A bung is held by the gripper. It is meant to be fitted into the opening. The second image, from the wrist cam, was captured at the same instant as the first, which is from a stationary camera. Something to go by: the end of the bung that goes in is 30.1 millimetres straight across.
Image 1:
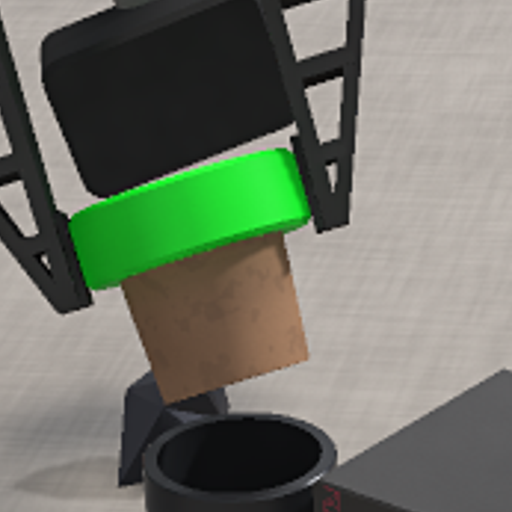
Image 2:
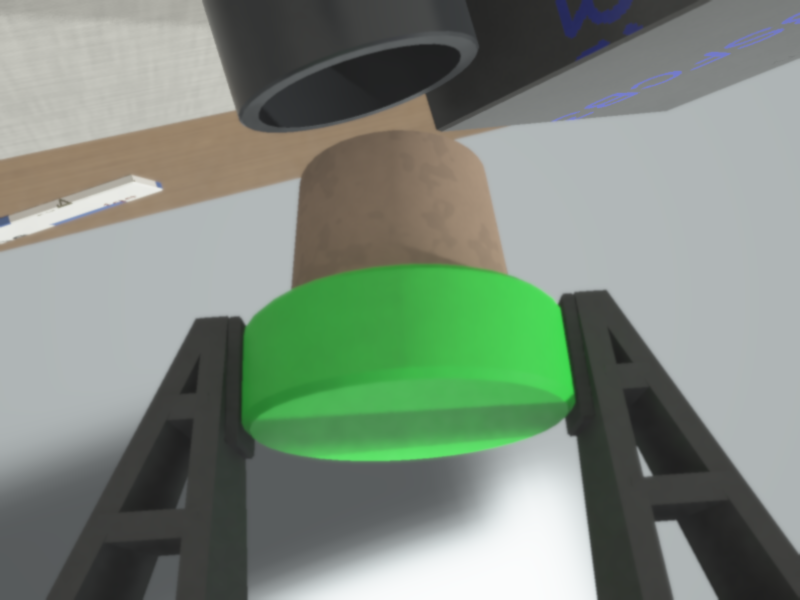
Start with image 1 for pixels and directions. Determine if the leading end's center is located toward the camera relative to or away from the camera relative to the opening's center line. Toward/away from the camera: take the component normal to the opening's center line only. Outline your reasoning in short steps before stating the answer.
Image 1: leading end at (237, 382), opening at (239, 454)
Image 2: leading end at (393, 187), opening at (360, 89)
Let g be the gap along the axis, d the offset away from image 1's camera, and s the offset to the right in image 1
s ≈ 0.5 mm
In image 1 it looks 12.9 mm out along the axis: 0.9 g + 0.44 d = 12.9
In image 2 it looks 14.6 mm out along the axis: 0.97 g - 0.25 d + 0.02 s = 14.6
Solving: g = 14.8 mm, d = -0.9 mm
=> Toward

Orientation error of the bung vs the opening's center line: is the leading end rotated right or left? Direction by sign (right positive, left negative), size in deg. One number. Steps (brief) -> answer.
Leading end at (237, 382)
30 mm back along its center line: (188, 217)
If it were straight, that would be at (228, 222)
The difference has a component of 39.2 px left
At about 5.66 px/mm, that's 39.2 / 5.66 = 6.9 mm
Its tail end leans asin(6.9 / 30) = 13° that way, so its leading end points right
=> 13

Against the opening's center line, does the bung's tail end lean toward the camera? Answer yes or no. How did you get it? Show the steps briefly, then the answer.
If it were straight, the bung would be seen about 65° from end-on
It's seen about 90° from end-on
Its tail end leans 90 - 65 = 25° away from the camera, so its leading end points toward the camera
=> No

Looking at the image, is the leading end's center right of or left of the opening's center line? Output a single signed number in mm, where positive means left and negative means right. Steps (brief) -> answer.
Leading end at (237, 382), opening at (239, 454)
Gap along the axis ≈ 14.8 mm
Pushed straight in, it lands at (241, 457)
Its miss has a component of 2.6 px right
Scale that way ≈ 5.42 px/mm
Offset = 2.6 / 5.42 = 0.5 mm
=> -0.5
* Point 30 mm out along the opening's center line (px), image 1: (229, 300)
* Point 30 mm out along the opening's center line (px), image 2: (420, 286)
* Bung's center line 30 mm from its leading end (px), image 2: (406, 381)
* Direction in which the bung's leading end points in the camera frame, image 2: [-0.06, -0.91, 0.40]
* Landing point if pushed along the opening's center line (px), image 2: (363, 90)
